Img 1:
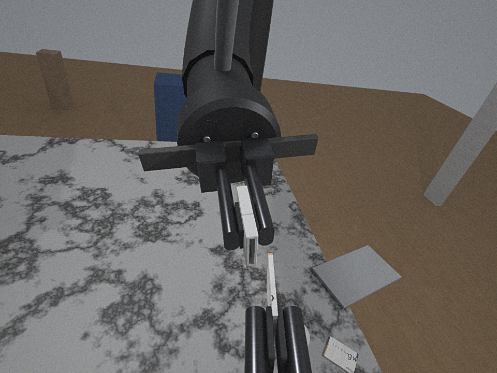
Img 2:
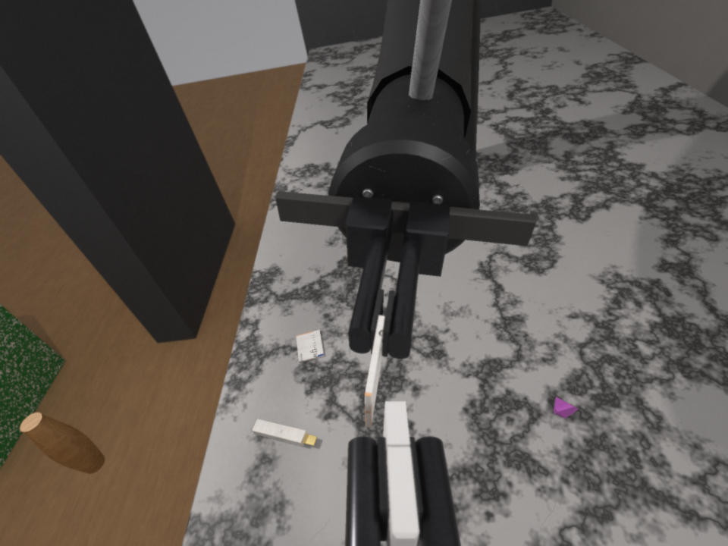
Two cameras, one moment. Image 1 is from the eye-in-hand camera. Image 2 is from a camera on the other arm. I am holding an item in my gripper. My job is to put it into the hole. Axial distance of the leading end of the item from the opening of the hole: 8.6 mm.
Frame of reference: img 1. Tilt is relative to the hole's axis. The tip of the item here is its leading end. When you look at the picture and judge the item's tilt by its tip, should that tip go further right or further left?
The tip should go further left.

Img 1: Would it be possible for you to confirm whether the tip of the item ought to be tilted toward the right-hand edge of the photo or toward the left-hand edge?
It ought to be tilted toward the left-hand edge.

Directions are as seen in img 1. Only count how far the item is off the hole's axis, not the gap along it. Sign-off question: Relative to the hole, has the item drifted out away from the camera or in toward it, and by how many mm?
Out away from the camera, 5.2 mm

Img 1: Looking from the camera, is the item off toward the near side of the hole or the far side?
Far side

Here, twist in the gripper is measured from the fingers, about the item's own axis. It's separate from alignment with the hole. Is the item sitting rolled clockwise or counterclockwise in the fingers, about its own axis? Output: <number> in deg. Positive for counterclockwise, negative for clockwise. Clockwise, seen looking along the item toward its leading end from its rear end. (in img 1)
0

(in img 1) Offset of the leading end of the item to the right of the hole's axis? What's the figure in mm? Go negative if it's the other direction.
6.9

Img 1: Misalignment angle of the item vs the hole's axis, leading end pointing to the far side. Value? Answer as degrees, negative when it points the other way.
12
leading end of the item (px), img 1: [269, 269]
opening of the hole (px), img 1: [251, 252]
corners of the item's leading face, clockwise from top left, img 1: [268, 253], [272, 253], [270, 284], [266, 284]
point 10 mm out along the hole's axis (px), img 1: [255, 270]
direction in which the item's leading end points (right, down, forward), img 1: [0.00, -0.56, 0.83]
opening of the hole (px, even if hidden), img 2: [393, 428]
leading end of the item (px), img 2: [368, 412]
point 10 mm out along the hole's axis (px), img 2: [391, 401]
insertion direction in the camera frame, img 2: [0.00, 0.58, -0.81]
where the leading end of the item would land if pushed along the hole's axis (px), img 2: [368, 435]
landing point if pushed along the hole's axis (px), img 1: [265, 254]
